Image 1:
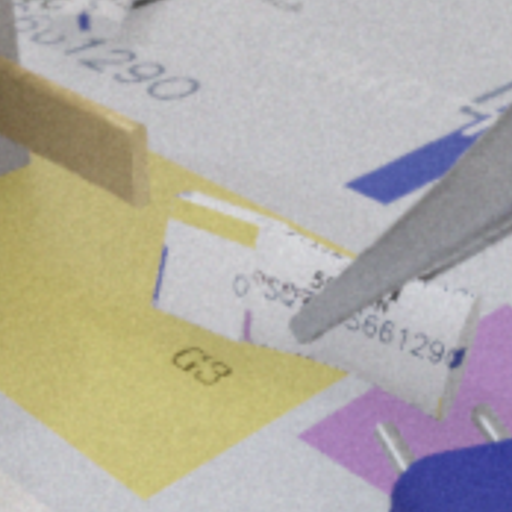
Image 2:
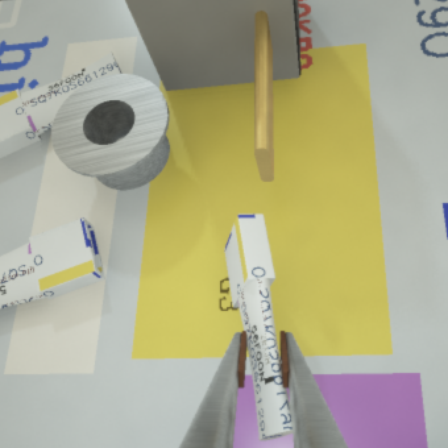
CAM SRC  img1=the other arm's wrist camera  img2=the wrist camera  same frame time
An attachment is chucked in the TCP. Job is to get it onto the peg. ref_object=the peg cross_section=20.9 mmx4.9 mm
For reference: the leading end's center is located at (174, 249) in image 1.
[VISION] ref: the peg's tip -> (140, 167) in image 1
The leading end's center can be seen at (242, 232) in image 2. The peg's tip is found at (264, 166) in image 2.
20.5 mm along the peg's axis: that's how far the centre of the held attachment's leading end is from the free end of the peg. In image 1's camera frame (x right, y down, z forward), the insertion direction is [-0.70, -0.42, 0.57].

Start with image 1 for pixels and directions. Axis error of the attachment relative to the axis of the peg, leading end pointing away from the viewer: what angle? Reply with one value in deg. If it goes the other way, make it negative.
-7
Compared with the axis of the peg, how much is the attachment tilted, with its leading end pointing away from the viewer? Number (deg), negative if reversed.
-7
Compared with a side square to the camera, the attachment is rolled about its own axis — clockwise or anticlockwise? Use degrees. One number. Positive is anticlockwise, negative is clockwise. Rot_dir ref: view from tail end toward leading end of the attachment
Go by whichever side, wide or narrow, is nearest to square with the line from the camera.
+16
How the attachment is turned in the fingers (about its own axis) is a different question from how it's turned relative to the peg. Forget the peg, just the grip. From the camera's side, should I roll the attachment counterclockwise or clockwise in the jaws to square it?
counterclockwise
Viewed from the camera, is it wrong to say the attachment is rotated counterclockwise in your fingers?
Yes
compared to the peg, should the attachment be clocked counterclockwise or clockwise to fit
counterclockwise
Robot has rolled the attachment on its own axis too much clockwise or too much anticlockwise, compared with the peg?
clockwise
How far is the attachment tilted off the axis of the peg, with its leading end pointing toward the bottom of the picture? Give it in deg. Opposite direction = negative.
+7
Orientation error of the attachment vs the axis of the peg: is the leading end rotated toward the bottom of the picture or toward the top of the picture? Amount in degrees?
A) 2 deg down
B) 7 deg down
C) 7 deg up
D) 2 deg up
B
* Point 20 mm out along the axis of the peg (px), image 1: (202, 198)
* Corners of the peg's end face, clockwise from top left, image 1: (130, 128), (147, 121), (150, 204), (134, 211)
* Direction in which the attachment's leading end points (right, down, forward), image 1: [-0.81, -0.34, 0.48]
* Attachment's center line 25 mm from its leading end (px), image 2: (254, 298)
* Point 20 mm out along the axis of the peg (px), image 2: (264, 217)
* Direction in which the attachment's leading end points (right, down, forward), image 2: [-0.16, -0.91, 0.37]
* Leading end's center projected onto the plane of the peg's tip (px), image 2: (243, 181)
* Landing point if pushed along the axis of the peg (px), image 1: (112, 215)
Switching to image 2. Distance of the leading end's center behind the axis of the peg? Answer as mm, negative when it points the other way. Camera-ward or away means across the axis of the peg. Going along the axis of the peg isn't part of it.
+10.0
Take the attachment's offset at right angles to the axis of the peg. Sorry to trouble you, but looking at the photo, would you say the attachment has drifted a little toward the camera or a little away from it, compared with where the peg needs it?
away
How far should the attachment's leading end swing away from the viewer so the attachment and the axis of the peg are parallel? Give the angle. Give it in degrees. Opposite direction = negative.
-2
